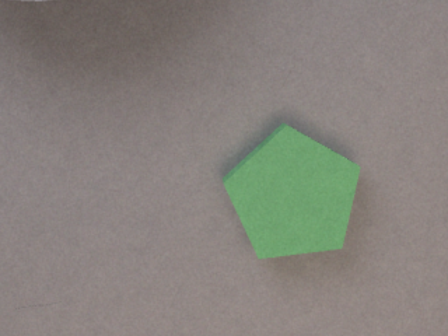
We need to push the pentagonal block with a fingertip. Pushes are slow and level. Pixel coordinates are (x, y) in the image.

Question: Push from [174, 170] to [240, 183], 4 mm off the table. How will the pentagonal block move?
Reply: It slides along with almost no turn.

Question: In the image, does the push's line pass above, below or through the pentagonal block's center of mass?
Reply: Through it

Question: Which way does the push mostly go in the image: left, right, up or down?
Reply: right
